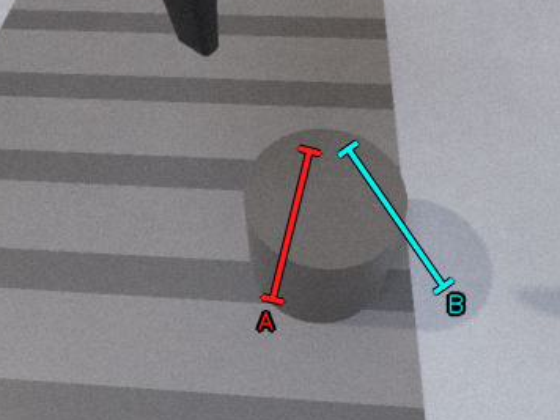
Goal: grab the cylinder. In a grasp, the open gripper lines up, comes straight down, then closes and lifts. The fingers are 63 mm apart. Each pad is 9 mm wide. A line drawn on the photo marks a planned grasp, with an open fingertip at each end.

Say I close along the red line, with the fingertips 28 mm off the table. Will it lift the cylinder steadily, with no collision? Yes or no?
Yes
